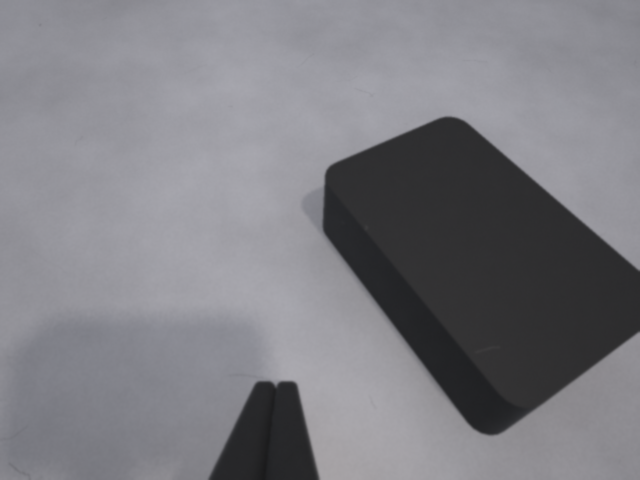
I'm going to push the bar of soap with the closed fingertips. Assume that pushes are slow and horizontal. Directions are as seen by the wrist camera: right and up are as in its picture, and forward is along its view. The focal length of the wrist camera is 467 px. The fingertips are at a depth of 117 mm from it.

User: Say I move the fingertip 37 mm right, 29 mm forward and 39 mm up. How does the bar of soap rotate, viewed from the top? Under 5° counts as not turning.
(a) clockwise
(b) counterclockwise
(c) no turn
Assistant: a

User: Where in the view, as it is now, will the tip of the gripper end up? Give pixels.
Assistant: (402, 239)

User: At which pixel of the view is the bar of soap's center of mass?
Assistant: (467, 255)

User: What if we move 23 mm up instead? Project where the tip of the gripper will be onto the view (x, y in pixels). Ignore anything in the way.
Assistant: (276, 301)
